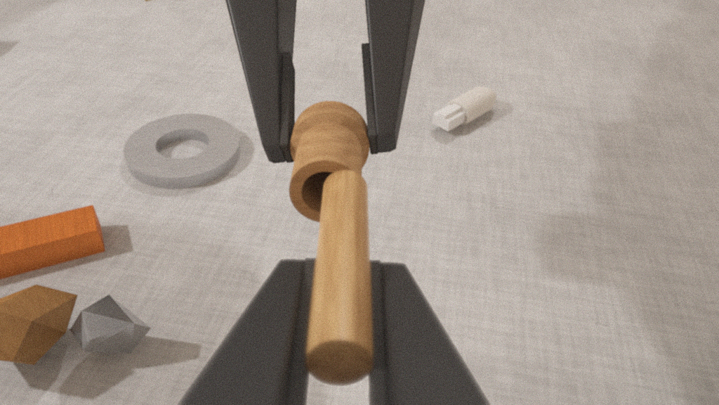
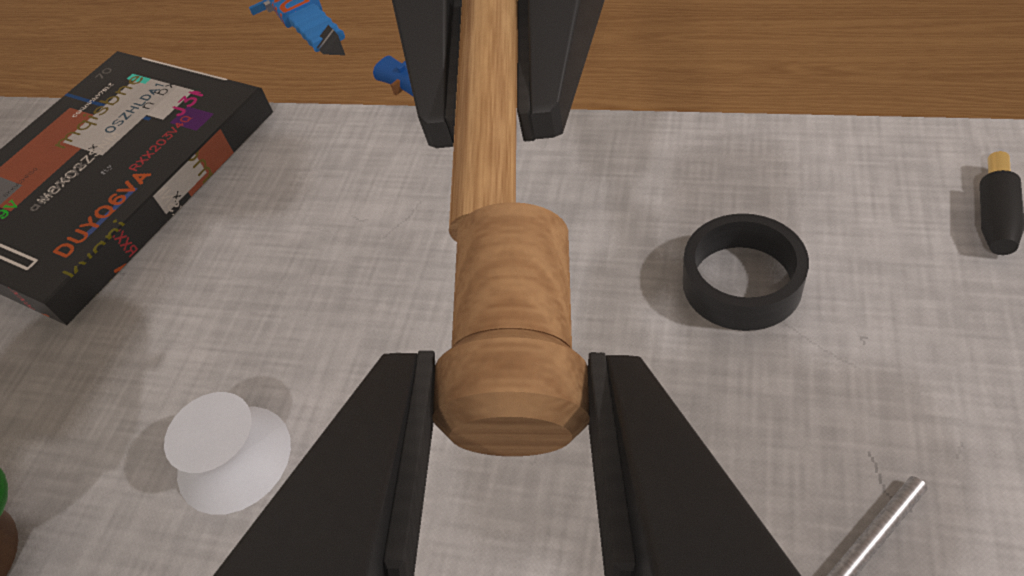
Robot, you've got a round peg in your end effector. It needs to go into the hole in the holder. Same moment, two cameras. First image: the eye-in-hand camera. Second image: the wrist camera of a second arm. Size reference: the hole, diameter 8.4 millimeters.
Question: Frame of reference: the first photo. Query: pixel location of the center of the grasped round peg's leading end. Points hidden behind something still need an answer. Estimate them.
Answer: (345, 189)

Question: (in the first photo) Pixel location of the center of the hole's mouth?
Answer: (325, 192)

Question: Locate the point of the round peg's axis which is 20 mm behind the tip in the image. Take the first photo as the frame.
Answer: (342, 262)

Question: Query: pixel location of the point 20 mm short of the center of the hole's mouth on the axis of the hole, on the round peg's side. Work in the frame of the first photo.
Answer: (318, 266)

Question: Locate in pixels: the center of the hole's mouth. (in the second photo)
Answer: (512, 234)

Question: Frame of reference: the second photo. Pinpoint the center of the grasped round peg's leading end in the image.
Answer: (482, 231)

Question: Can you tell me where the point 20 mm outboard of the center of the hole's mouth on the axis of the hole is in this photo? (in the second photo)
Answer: (514, 102)

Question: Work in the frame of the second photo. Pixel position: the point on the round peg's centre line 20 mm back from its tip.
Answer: (486, 99)

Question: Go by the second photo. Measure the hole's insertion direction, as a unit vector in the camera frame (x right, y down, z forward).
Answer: [-0.01, 0.87, -0.49]

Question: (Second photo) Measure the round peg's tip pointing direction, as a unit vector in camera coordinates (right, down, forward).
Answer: [-0.01, 0.87, -0.49]

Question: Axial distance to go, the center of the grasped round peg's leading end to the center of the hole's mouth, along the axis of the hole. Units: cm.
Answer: 0.01 cm

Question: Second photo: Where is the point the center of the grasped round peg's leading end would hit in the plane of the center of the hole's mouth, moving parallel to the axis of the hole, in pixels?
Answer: (482, 232)

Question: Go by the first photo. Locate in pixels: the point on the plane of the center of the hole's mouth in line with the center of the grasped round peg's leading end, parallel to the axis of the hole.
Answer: (345, 188)

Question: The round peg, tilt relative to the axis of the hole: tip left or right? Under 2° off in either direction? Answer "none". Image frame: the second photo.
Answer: none

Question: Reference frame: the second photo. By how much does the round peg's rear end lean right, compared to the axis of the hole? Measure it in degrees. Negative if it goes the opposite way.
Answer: 0.0

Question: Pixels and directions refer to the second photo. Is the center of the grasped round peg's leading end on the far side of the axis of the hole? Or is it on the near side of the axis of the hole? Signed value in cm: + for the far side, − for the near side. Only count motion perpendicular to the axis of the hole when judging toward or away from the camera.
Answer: -0.03

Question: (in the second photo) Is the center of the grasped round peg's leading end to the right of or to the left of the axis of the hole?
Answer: Left

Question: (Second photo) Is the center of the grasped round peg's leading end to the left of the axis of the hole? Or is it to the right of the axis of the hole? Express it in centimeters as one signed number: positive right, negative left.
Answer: -0.35
